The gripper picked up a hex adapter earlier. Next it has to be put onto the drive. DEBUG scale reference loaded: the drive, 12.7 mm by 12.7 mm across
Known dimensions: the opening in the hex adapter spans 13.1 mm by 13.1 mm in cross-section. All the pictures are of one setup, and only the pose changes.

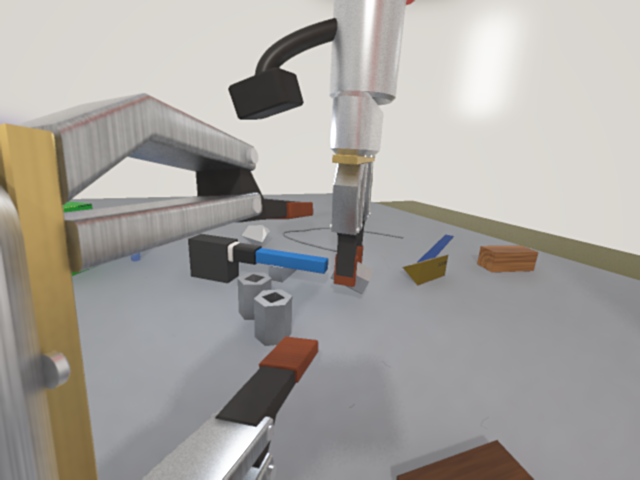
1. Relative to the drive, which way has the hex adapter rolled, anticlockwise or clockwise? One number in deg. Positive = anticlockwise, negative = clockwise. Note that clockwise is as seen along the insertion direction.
0
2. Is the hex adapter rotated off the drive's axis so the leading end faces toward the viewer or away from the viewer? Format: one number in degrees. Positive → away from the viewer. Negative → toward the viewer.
-11
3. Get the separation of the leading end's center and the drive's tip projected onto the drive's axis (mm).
9.6

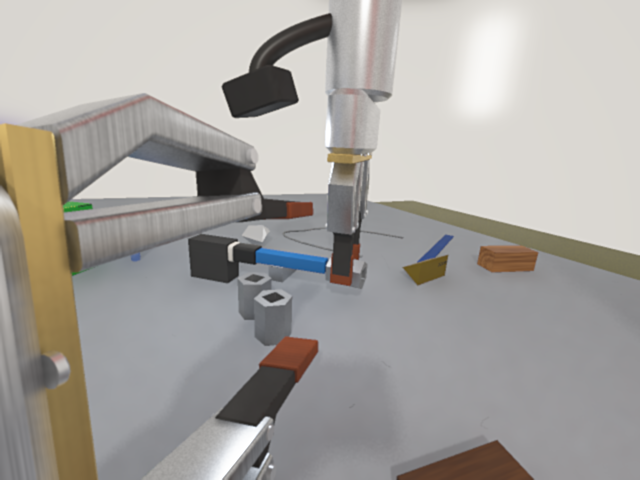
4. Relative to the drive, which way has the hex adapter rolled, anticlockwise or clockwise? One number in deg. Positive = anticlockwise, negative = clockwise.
1
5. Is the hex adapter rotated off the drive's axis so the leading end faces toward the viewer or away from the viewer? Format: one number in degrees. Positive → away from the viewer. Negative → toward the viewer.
7
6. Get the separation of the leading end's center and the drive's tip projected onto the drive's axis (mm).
3.9

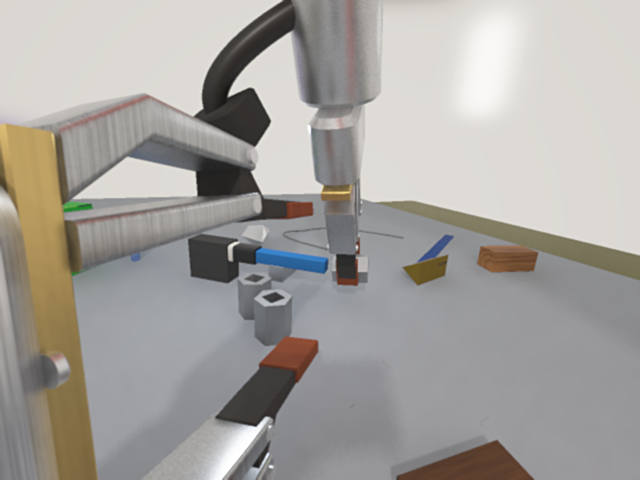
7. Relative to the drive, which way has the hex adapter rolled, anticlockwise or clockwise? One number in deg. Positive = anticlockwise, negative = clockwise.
22
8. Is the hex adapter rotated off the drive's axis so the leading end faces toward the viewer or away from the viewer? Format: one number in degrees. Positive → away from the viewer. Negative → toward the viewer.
-4
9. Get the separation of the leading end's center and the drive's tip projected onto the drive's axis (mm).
6.8

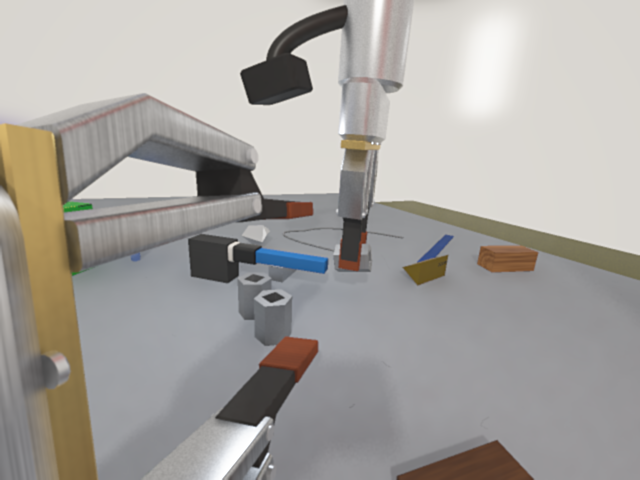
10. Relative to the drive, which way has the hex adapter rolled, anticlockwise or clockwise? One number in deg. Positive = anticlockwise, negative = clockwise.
-2
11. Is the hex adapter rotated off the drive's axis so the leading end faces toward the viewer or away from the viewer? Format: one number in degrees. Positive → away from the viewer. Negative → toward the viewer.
4
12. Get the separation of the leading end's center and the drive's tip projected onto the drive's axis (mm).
7.1

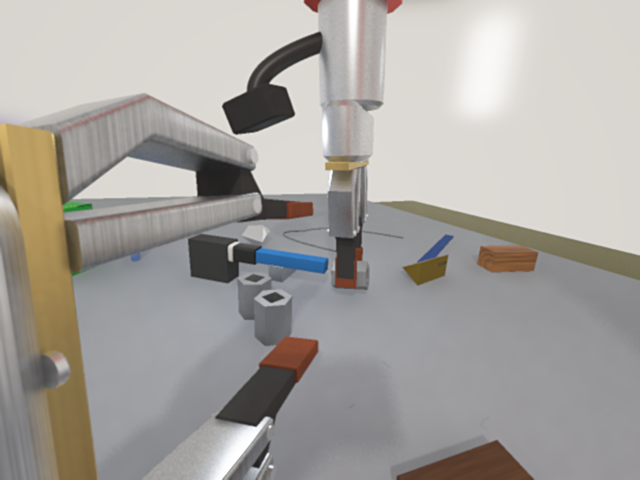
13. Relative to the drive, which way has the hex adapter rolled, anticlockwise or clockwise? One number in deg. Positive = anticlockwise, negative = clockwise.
-7
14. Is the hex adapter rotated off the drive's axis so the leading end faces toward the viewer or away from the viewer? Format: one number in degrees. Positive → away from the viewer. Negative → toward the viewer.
3
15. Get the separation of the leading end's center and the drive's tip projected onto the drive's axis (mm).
6.9

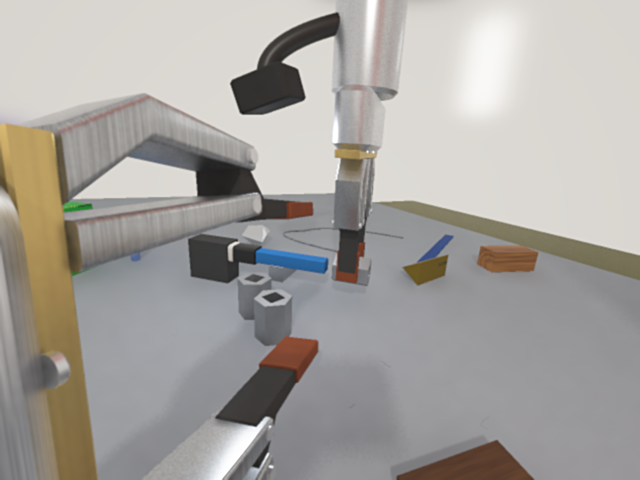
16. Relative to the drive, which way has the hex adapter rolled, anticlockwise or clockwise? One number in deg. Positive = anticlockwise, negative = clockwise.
0
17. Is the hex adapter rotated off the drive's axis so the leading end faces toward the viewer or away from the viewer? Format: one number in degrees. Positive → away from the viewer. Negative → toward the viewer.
0
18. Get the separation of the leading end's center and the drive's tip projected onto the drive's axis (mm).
8.4

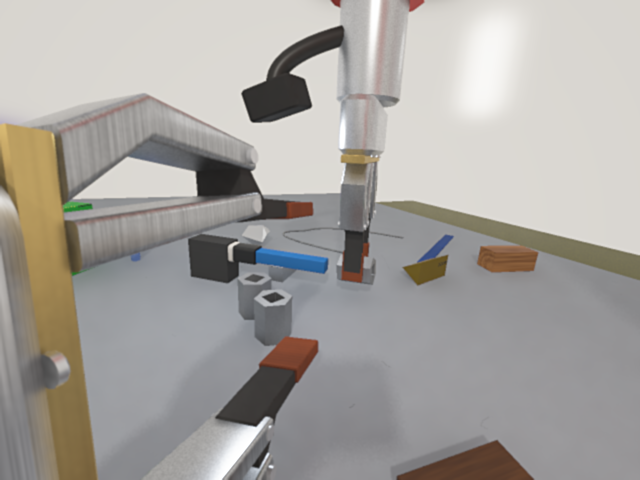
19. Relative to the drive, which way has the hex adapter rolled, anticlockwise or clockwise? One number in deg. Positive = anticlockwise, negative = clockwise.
0
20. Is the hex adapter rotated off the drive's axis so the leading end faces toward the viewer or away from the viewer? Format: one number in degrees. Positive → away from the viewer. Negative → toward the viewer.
8
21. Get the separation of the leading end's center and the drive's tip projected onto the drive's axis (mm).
11.2

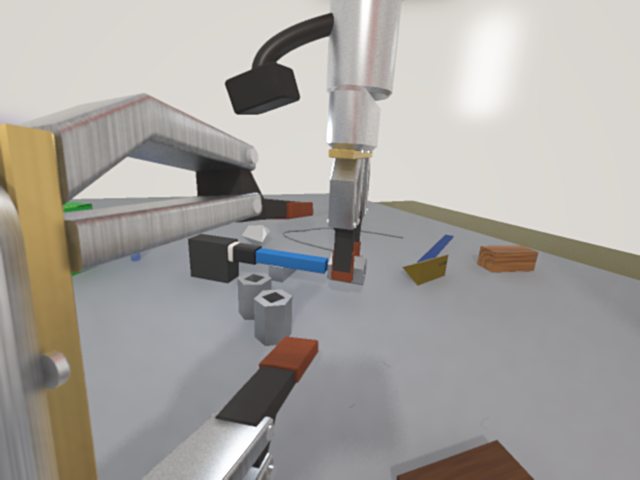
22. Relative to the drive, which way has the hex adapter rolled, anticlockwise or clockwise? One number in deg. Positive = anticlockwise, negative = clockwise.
0
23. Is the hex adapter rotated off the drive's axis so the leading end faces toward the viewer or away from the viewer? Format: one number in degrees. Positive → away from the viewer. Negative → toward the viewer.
0
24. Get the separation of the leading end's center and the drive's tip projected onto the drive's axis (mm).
4.0
